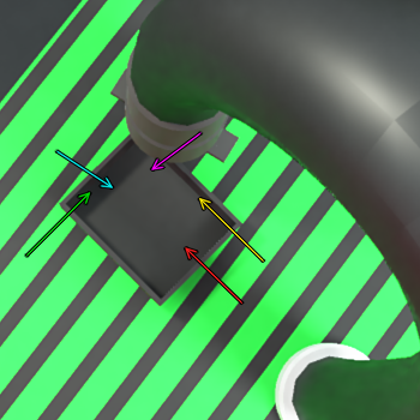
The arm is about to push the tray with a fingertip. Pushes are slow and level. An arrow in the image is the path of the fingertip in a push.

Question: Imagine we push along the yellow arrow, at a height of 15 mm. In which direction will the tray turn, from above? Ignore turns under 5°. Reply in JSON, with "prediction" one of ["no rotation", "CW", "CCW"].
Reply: {"prediction": "CCW"}
